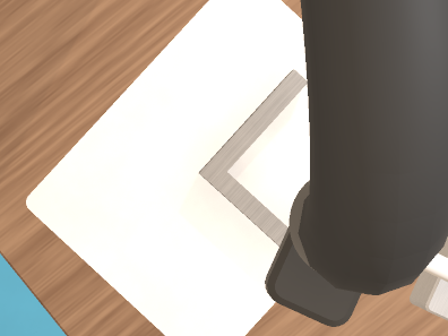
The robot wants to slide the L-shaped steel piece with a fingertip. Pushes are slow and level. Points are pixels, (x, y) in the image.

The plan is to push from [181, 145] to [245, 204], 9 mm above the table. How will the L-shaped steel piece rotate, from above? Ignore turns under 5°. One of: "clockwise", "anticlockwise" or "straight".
anticlockwise
